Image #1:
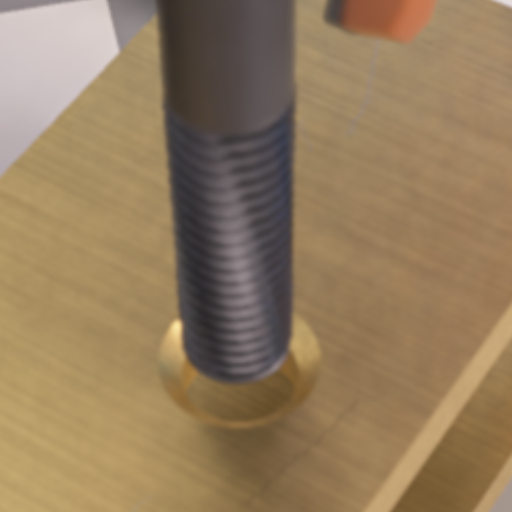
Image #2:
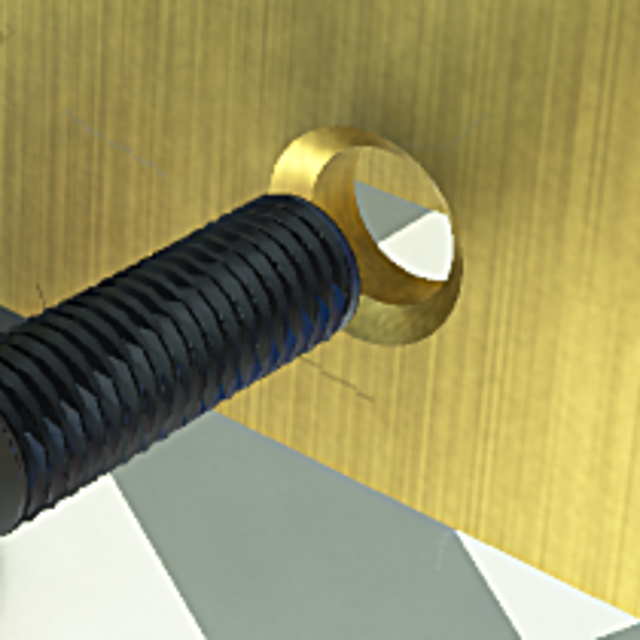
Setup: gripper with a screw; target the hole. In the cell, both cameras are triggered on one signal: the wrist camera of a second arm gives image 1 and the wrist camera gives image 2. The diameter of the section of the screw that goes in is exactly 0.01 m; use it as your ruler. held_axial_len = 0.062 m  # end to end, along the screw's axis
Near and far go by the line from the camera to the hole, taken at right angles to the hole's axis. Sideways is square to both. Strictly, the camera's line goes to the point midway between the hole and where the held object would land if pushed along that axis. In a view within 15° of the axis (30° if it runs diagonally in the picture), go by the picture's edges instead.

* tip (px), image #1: (236, 342)
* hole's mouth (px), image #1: (239, 360)
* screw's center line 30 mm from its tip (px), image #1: (229, 97)
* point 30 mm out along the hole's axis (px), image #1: (230, 127)
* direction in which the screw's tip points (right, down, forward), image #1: [0.02, 0.55, 0.83]
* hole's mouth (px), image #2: (362, 236)
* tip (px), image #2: (300, 263)
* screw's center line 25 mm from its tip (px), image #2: (35, 413)
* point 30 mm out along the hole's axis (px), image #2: (49, 411)
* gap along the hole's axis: 4.7 mm
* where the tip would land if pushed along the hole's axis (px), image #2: (344, 238)
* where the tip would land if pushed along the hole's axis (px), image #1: (237, 373)
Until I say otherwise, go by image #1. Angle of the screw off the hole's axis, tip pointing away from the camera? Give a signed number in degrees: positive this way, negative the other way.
0
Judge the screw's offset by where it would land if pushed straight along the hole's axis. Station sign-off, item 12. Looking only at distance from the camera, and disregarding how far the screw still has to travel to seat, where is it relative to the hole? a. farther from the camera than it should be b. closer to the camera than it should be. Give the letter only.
b
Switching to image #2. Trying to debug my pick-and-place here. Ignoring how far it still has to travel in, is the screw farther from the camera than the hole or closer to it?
Farther
